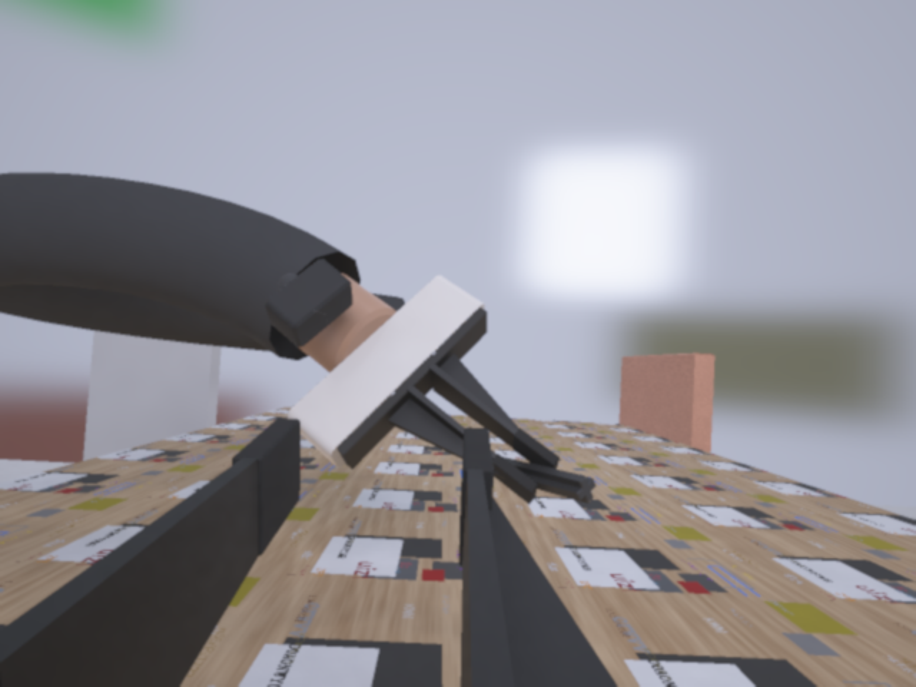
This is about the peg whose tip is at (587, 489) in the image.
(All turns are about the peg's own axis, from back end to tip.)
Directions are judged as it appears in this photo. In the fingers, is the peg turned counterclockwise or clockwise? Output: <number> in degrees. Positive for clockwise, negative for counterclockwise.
15
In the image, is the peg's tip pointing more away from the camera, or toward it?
Toward
